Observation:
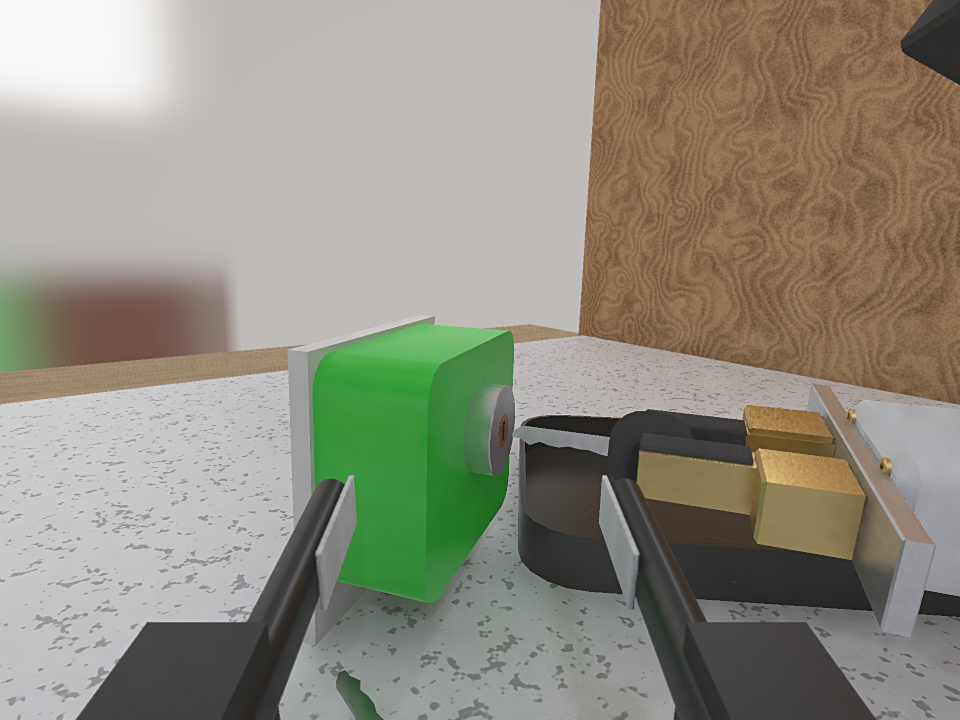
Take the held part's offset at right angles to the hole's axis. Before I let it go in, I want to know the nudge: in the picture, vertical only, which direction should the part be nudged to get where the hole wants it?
Up
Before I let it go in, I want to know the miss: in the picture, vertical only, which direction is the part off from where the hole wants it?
Down
